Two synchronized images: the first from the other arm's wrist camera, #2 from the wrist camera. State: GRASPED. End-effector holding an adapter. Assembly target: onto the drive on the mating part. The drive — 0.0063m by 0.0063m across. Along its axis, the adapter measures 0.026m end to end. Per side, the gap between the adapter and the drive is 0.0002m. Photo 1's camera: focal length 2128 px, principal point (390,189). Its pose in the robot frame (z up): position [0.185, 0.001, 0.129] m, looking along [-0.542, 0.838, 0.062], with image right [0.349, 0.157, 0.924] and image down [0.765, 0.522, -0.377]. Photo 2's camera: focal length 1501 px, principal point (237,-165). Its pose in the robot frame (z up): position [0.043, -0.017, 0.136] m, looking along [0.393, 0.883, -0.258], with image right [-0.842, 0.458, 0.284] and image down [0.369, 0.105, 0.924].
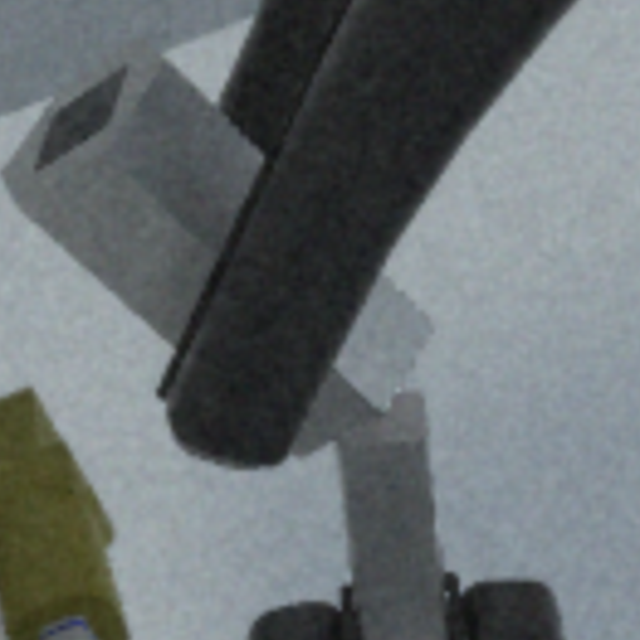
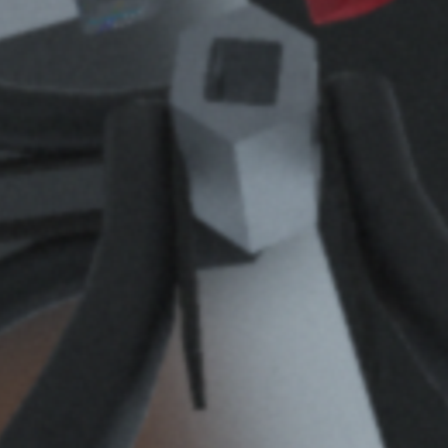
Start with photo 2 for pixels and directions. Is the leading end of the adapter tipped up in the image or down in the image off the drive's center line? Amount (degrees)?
down, 33°
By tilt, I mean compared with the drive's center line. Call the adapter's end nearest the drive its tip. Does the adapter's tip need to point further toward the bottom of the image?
No
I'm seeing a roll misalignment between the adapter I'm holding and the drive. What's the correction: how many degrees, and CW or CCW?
13° CCW
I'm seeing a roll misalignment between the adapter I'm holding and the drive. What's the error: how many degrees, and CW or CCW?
13° CW
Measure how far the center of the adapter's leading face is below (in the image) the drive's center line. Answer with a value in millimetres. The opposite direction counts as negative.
-1
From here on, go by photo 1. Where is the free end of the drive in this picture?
(379,418)
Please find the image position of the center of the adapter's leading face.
(352,374)
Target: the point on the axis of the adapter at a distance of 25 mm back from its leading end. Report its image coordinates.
(93,130)
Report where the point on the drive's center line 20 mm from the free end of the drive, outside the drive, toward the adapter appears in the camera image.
(349,155)
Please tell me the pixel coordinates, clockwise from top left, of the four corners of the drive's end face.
(331,399), (422,389), (430,438), (335,449)
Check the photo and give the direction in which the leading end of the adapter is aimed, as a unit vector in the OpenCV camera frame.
[0.63, 0.64, 0.43]
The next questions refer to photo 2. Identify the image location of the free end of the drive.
(258,195)
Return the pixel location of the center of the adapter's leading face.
(258,188)
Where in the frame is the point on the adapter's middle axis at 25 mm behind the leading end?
(243,77)
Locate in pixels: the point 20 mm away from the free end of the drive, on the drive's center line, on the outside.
(276,233)
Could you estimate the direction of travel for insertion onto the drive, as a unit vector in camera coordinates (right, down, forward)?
[-0.07, 0.06, 1.00]
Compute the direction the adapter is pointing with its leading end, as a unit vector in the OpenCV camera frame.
[0.07, 0.60, 0.80]
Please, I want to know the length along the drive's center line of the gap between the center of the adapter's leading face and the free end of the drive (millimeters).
4 mm
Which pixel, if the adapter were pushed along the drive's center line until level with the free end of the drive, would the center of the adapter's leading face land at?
(255,182)
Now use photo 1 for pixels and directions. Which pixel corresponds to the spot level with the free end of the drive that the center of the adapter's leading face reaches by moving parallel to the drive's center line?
(358,422)
